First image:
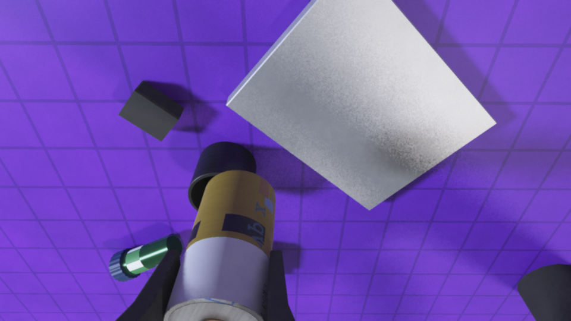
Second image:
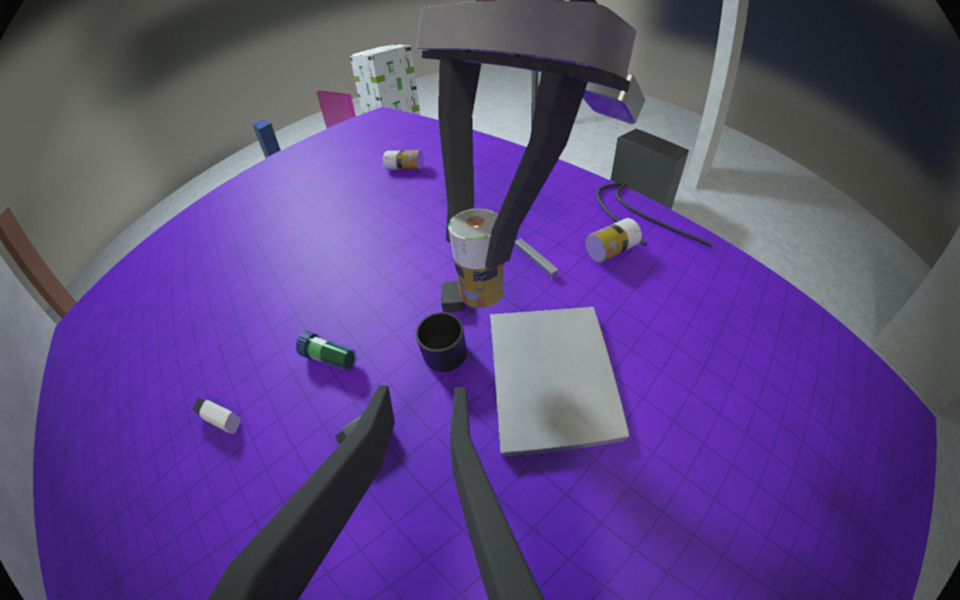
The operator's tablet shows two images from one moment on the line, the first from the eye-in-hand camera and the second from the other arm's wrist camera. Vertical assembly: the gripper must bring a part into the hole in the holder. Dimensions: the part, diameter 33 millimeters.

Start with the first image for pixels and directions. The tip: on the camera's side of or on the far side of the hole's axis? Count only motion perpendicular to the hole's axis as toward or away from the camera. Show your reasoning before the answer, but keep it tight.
The first image: tip at (240, 197), hole at (220, 198)
The second image: tip at (482, 291), hole at (439, 330)
Let g be the gap along the axis, d the offset away from the first image's camera, and s the offset to the right in the first image
s ≈ 10.2 mm
In the first image it looks -2.2 mm out along the axis: 0.69 g + 0.72 d - 0.03 s = -2.2
In the second image it looks 37.6 mm across the axis (right is positive): -0.97 d + 0.25 s = 37.6
Solving: g = 35.0 mm, d = -36.1 mm
Final answer: camera's side
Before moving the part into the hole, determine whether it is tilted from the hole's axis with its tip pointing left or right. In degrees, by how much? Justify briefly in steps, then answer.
Tip at (240, 197)
50 mm back along its center line: (221, 296)
If it were straight, that would be at (225, 296)
The difference has a component of 3.5 px left
At about 2.92 px/mm, that's 3.5 / 2.92 = 1.2 mm
Its tail end leans asin(1.2 / 50) = 1° that way, so its tip points right
Final answer: right, 1 deg
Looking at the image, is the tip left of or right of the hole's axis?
right
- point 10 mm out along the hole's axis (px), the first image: (217, 210)
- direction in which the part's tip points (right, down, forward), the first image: [0.03, -0.60, 0.80]
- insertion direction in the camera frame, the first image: [0.00, -0.60, 0.80]
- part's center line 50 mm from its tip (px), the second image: (476, 237)
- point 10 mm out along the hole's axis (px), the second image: (437, 323)
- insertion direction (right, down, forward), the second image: [0.06, 0.65, 0.76]
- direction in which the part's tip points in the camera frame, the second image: [0.07, 0.66, 0.74]
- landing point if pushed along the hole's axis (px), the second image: (484, 319)
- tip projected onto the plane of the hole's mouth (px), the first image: (247, 154)
